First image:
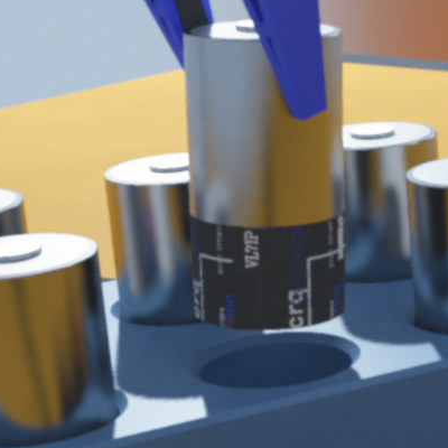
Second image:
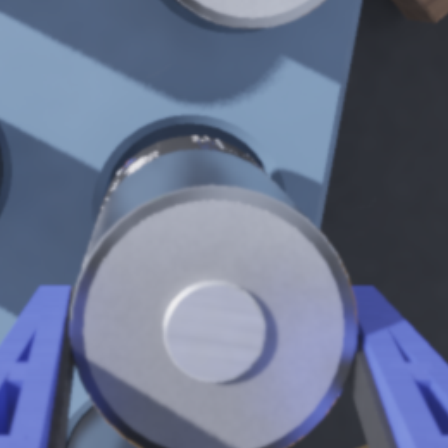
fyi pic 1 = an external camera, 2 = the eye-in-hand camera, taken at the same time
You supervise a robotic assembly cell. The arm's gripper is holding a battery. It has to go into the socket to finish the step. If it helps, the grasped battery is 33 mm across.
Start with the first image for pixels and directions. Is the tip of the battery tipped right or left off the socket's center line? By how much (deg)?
left, 4 degrees
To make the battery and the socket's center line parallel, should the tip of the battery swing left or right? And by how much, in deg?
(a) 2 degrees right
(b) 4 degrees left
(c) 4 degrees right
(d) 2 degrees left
c
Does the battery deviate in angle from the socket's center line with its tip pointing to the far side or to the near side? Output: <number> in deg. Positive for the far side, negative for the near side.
-1
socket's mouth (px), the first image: (275, 358)
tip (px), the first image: (270, 310)
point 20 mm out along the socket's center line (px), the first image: (267, 271)
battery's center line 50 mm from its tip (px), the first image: (264, 82)
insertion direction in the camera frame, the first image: [0.05, 0.96, 0.29]
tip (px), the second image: (191, 227)
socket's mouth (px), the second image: (189, 211)
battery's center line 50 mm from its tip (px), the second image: (208, 303)
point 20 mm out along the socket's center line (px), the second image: (192, 239)
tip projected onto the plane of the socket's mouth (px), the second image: (189, 212)
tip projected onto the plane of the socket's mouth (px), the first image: (274, 358)
